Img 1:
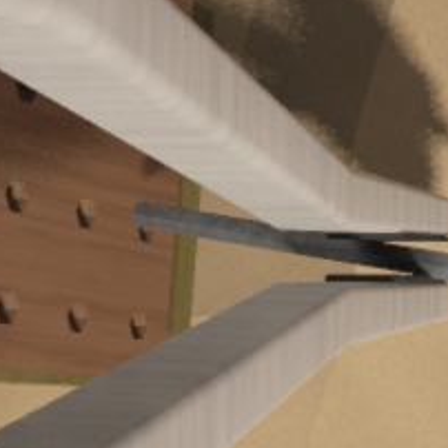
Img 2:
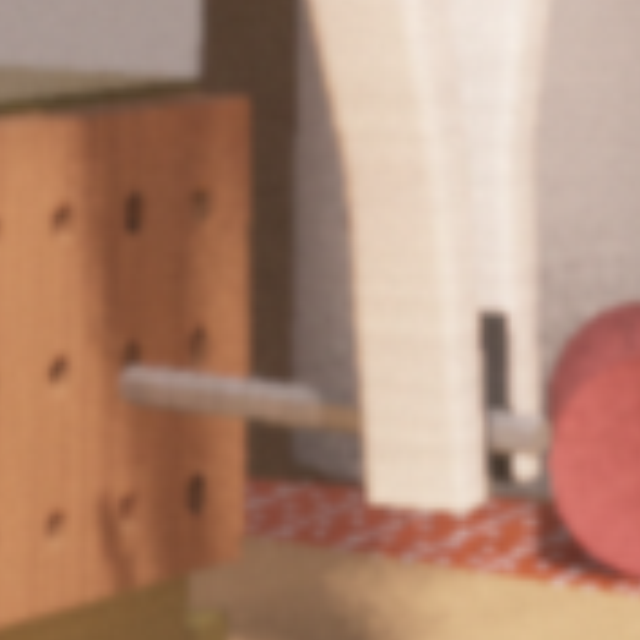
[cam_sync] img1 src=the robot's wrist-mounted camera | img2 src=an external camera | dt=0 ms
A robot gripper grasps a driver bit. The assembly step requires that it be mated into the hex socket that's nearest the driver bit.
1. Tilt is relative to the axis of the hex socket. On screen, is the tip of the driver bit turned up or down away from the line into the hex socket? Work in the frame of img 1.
up

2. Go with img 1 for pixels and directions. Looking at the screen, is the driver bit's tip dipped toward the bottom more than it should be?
No
